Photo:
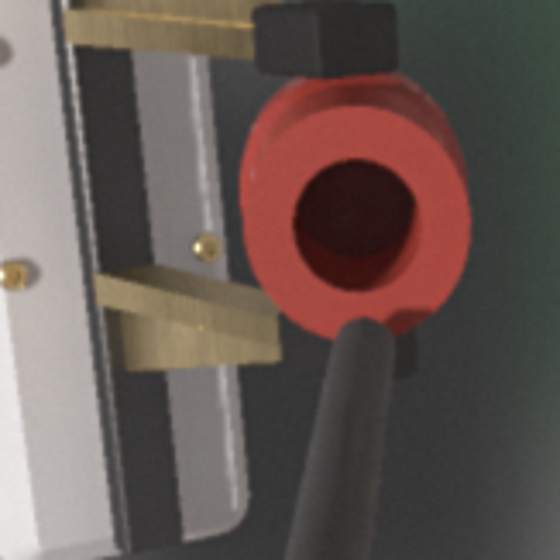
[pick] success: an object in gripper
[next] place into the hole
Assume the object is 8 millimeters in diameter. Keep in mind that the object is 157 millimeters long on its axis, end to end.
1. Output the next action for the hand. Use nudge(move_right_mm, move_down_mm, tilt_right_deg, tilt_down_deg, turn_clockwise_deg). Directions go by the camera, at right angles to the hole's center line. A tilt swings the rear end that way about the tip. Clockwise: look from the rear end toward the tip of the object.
nudge(-0.4, -14.0, 3, -2, 0)
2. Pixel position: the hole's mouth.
[357, 226]
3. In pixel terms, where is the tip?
[364, 348]
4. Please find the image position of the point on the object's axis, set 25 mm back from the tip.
[355, 396]
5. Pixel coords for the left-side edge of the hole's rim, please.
[292, 226]
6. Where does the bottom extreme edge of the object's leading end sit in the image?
[365, 379]
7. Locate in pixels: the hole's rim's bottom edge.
[359, 292]
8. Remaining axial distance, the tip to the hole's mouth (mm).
Unclear when looking along the axis: roughly 0 to 17 mm. A side view would settle it.
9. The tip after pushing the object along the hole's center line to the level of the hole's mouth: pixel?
[363, 337]
